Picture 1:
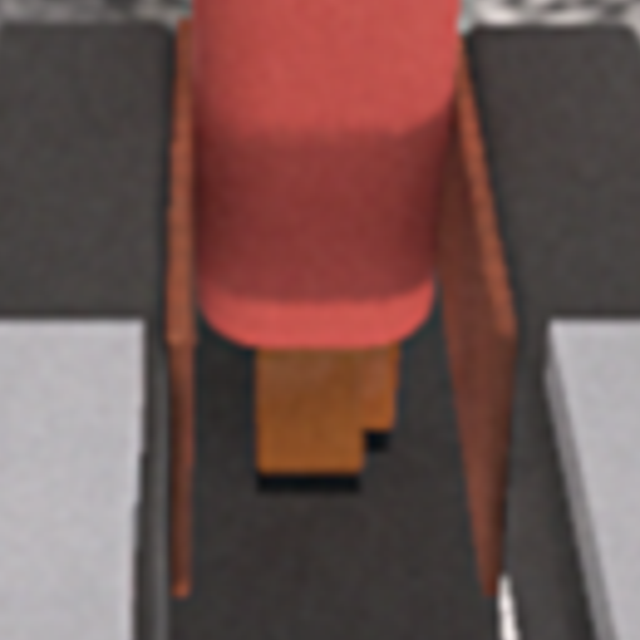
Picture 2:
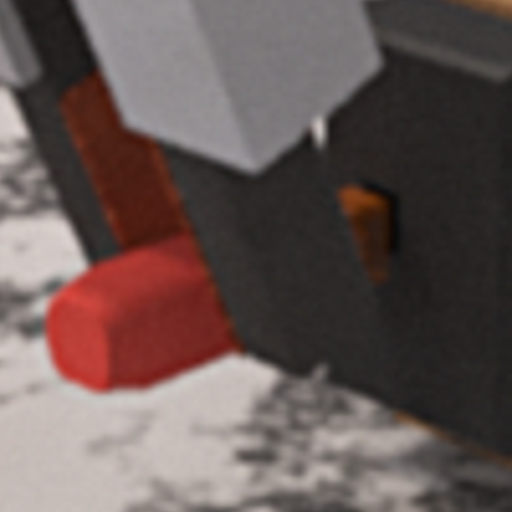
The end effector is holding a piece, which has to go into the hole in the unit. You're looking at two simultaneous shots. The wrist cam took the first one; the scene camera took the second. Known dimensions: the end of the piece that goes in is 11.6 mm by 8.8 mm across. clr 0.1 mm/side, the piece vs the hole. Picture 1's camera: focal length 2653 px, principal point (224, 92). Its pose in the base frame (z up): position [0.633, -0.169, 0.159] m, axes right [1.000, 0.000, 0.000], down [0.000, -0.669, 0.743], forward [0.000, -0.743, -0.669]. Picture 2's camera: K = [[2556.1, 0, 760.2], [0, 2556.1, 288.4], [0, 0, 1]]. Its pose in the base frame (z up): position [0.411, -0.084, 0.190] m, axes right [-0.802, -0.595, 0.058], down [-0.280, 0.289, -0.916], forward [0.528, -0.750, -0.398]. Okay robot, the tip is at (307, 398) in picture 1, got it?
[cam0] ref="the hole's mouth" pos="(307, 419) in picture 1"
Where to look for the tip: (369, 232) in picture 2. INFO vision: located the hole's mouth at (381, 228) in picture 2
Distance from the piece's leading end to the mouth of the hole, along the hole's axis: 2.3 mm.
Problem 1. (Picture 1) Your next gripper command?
It's lined up and straight, so push it straight in.
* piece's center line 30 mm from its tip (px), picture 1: (319, 98)
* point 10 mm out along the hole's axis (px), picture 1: (310, 329)
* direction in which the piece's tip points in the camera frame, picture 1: [0.00, 0.67, 0.74]
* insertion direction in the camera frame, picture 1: [0.00, 0.67, 0.74]
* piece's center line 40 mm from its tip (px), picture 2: (139, 321)
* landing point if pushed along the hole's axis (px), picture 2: (381, 228)
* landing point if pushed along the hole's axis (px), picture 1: (306, 419)
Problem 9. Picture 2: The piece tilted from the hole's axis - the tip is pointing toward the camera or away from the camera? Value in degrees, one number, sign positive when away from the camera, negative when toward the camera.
0
